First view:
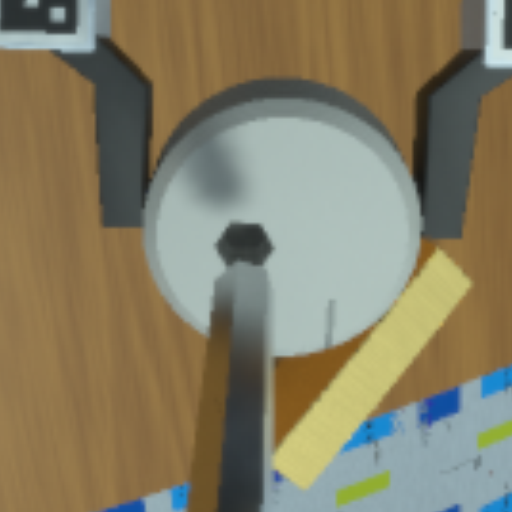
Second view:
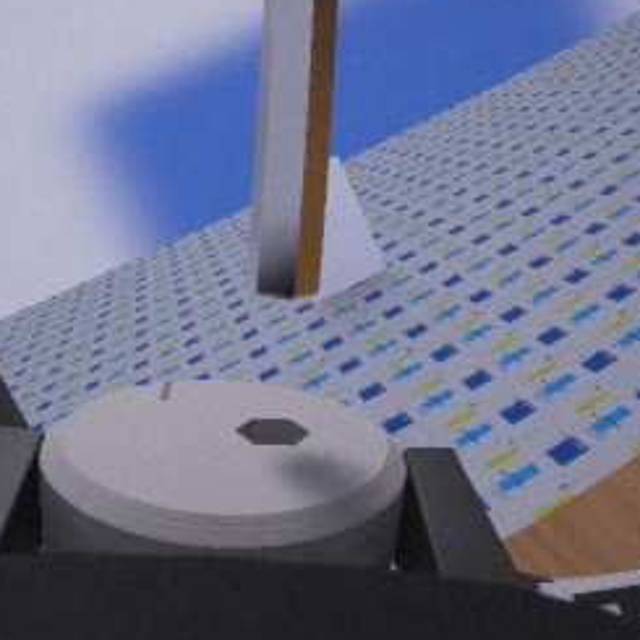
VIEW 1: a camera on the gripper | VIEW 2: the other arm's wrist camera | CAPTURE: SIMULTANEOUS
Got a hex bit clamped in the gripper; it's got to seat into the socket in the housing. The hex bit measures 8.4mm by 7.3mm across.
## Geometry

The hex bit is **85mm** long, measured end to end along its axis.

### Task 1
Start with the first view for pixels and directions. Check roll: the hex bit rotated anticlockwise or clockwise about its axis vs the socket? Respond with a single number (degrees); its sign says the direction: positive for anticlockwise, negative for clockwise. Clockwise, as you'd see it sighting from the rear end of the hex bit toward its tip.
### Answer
-15
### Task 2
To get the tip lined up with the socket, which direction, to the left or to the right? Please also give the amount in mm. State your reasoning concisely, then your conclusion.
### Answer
Tip at (244, 286), socket at (244, 247)
Gap along the axis ≈ 17.9 mm
Pushed straight in, it lands at (245, 239)
Its miss has a component of 0.9 px to the right
Scale that way ≈ 6.57 px/mm
Offset = 0.9 / 6.57 = 0.1 mm
So: Left, 0.1 mm
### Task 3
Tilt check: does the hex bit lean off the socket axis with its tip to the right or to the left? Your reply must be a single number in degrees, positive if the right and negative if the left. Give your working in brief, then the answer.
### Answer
Tip at (244, 286)
50 mm back along its center line: (231, 488)
If it were straight, that would be at (240, 489)
The difference has a component of 9.3 px to the left
At about 10.28 px/mm, that's 9.3 / 10.28 = 0.9 mm
Its rear end leans asin(0.9 / 50) = 1° that way, so its tip points to the right
So: +1
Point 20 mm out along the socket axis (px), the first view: (243, 301)
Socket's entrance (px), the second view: (272, 431)
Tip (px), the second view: (281, 292)
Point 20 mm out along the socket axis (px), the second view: (283, 272)
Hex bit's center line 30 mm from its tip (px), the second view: (299, 26)
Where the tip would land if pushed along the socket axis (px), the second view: (272, 435)
